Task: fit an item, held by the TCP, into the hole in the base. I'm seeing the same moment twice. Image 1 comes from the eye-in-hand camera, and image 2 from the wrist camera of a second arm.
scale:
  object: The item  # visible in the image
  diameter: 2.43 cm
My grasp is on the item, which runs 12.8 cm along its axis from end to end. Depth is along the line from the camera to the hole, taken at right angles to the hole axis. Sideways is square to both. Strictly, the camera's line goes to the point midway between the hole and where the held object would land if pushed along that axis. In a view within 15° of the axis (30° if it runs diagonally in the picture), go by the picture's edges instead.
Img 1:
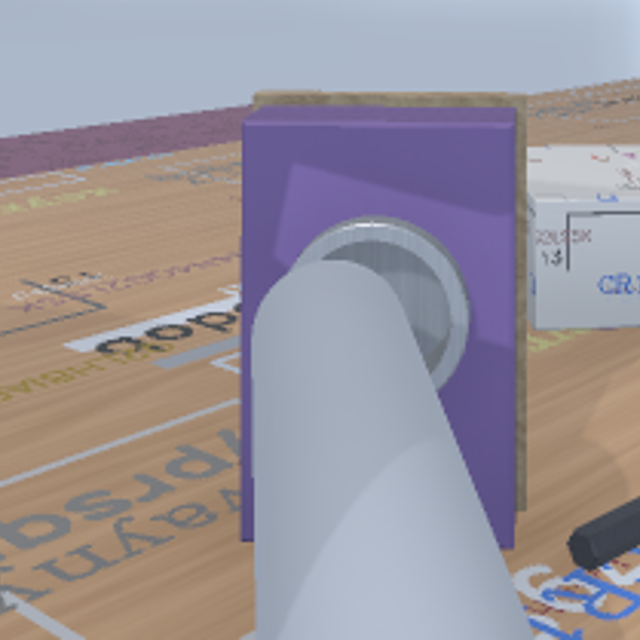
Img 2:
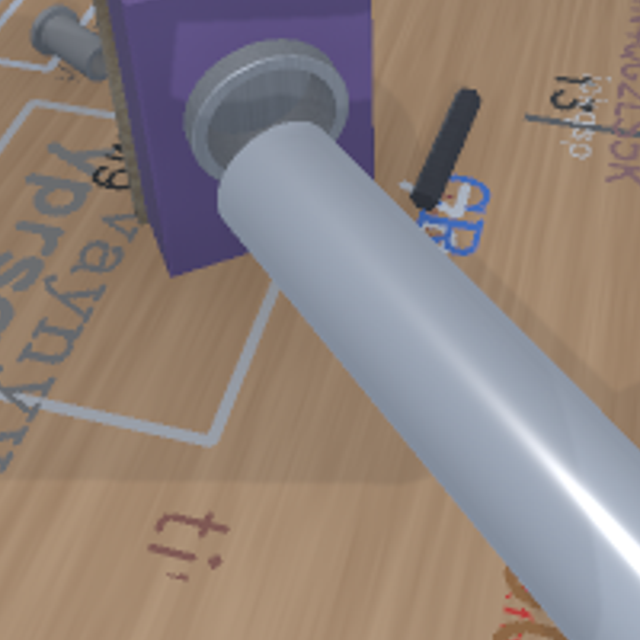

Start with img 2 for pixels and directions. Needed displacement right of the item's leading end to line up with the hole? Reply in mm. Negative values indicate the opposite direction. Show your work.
Tip at x=275, y=176, hole at x=272, y=124
Gap along the axis ≈ 15.9 mm
Pushed straight in, it lands at x=248, y=123
Its miss has a component of 21.4 px left
Scale that way ≈ 5.2 px/mm
Offset = 21.4 / 5.2 = 4.1 mm
=> 4.1

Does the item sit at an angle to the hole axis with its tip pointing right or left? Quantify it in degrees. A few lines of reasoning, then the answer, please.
Tip at x=275, y=176
50 mm back along its center line: x=443, y=362
If it were straight, that would be at x=384, y=387
The difference has a component of 64.3 px right
At about 6.53 px/mm, that's 64.3 / 6.53 = 9.8 mm
Its rear end leans asin(9.8 / 50) = 11° that way, so its tip points left
=> left, 11 degrees

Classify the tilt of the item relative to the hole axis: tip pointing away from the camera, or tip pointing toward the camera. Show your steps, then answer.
If it were straight, the item would be seen about 46° from end-on
It's seen about 51° from end-on
Its rear end leans 51 - 46 = 5° away from the camera, so its tip points toward the camera
=> toward

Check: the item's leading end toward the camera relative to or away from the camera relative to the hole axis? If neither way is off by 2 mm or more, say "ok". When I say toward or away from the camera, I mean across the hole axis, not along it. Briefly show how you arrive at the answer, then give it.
Img 2: tip at x=275, y=176, hole at x=272, y=124
Img 1: tip at x=330, y=337, hole at x=372, y=319
Let g be the gap along the axis, d the offset away from img 2's camera, and s the offset to the right in img 2
s ≈ -4.1 mm
In img 2 it looks 8.6 mm out along the axis: 0.69 g + 0.72 d + 0.01 s = 8.6
In img 1 it looks -5.2 mm across the axis (right is positive): 0.61 d + 0.79 s = -5.2
Solving: g = 15.9 mm, d = -3.2 mm
=> toward
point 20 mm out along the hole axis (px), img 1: x=357, y=359
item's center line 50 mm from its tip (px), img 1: x=357, y=473
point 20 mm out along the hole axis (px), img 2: x=308, y=191
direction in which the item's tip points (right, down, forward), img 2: [-0.57, -0.52, 0.64]
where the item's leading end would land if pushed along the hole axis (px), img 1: x=343, y=308

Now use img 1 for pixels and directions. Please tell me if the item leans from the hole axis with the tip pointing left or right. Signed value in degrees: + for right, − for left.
-11

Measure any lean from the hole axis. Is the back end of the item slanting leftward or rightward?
It slants rightward.

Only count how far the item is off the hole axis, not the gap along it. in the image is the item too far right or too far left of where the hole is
too far left

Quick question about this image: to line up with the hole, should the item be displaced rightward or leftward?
It should be displaced rightward.
